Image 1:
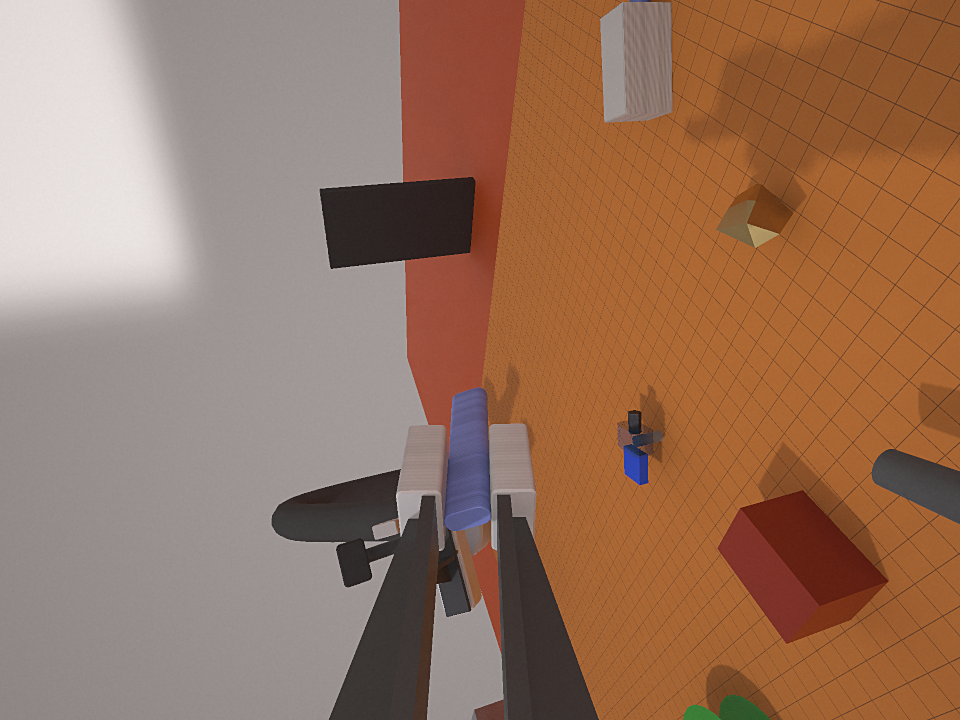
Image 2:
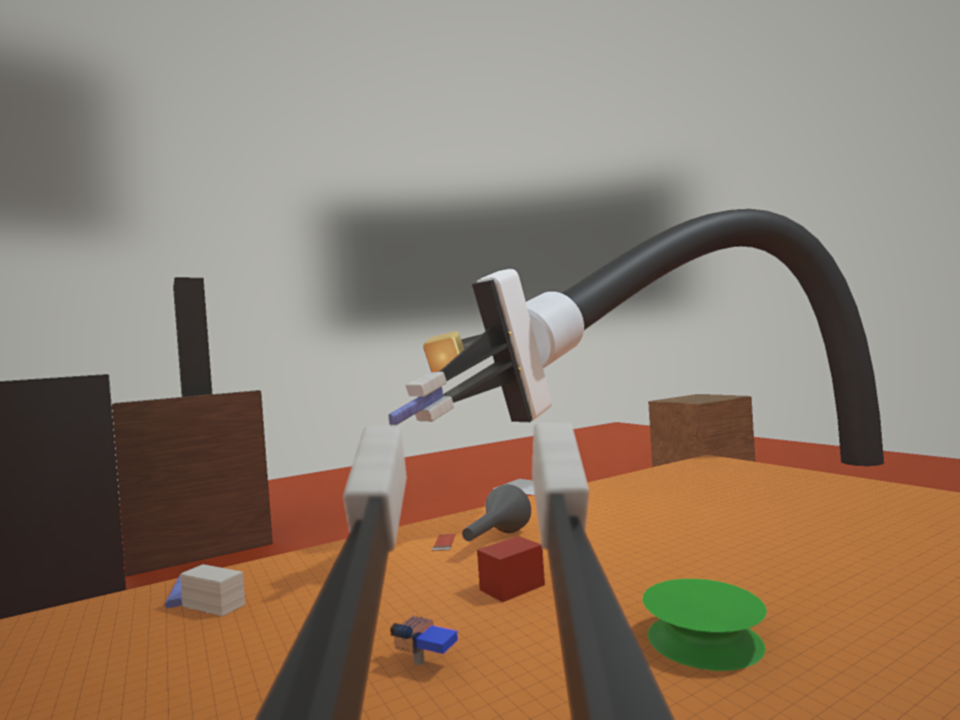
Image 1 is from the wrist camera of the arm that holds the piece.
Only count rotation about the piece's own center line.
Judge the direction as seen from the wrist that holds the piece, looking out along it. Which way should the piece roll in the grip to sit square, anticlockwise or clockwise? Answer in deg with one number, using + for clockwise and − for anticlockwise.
19

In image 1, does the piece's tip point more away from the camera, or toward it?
Away
